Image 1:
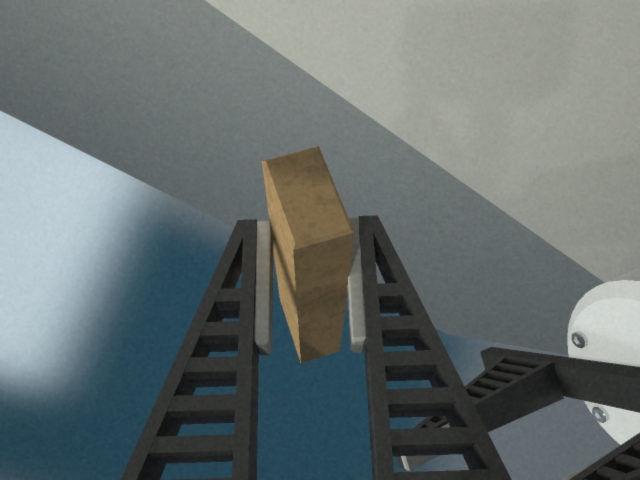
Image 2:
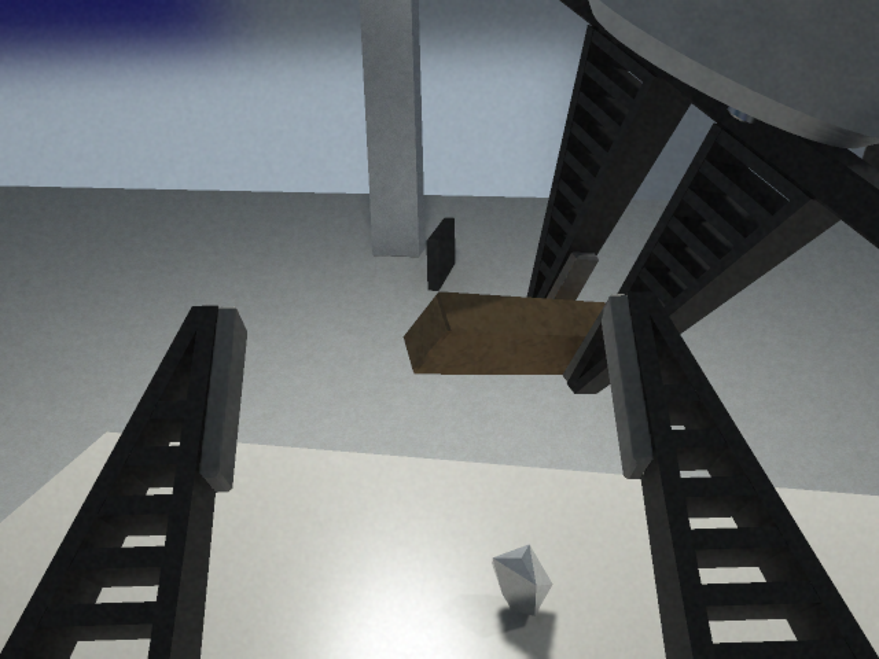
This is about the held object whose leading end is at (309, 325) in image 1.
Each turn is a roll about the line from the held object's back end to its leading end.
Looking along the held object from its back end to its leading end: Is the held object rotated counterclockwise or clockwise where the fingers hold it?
counterclockwise
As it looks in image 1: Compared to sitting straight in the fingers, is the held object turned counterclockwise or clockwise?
counterclockwise
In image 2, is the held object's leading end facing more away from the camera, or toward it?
toward
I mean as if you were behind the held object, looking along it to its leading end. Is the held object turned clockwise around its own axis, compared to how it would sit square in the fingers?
no
